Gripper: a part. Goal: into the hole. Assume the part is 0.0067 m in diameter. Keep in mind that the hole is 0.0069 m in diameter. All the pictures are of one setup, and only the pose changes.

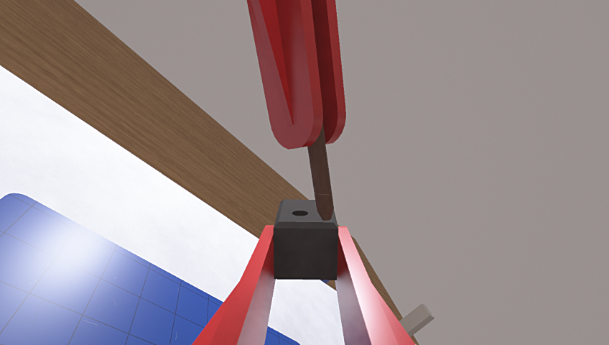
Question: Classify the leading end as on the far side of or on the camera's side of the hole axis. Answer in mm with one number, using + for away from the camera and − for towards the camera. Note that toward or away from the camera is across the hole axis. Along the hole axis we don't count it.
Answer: -11

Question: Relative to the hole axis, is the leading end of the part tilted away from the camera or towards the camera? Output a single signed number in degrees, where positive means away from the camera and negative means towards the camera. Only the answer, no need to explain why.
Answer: 3

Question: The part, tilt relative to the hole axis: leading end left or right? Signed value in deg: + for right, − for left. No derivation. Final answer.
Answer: 9

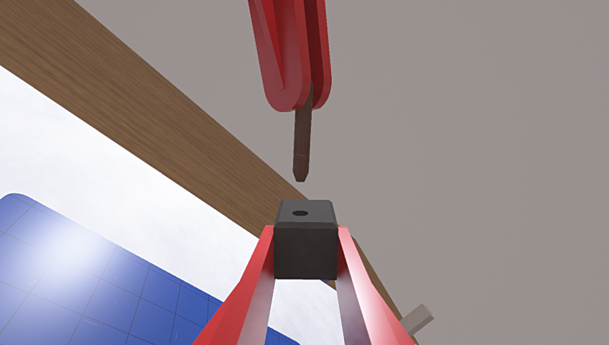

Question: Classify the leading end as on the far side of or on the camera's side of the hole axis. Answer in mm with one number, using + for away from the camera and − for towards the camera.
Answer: 0

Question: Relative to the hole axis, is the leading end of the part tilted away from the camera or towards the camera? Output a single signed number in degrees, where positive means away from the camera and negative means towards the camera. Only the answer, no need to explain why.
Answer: -2

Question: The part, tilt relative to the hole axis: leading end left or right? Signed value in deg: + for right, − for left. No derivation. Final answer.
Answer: -2

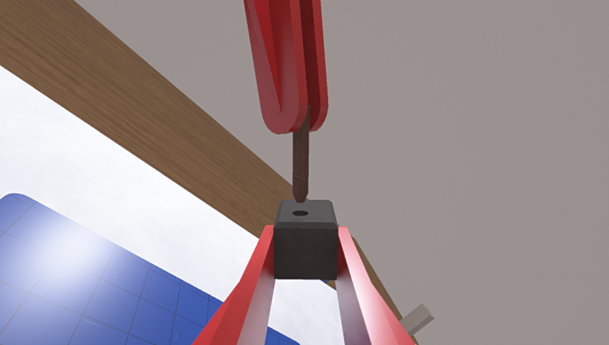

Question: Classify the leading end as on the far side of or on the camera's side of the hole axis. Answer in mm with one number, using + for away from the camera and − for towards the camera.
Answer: 0

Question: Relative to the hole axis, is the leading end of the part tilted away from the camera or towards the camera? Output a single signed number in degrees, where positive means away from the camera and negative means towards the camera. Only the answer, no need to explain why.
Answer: 0

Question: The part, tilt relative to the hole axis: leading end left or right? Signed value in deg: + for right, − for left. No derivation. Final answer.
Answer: 0

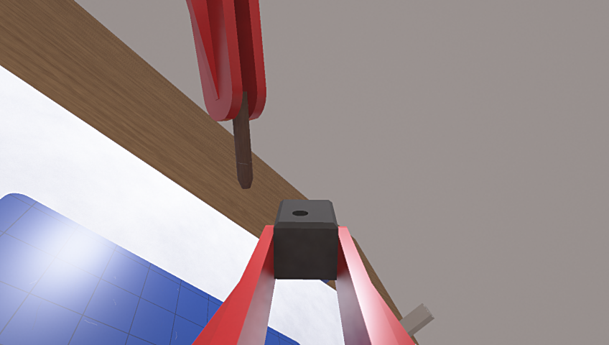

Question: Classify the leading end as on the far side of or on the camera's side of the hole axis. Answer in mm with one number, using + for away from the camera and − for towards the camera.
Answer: 6

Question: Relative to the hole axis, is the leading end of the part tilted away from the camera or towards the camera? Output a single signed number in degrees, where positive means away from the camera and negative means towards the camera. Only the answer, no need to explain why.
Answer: -1

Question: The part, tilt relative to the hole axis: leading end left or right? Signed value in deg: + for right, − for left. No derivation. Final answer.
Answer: 3

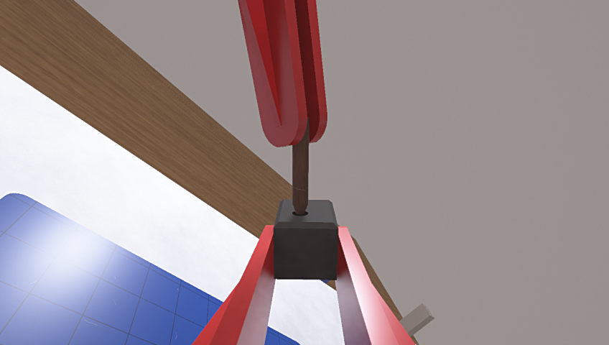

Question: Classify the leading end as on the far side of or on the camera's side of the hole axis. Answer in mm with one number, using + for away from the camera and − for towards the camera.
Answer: 0

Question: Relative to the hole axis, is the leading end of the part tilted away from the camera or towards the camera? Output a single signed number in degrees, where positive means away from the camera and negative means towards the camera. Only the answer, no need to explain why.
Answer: 0

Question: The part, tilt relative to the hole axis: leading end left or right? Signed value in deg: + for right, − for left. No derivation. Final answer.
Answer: 0
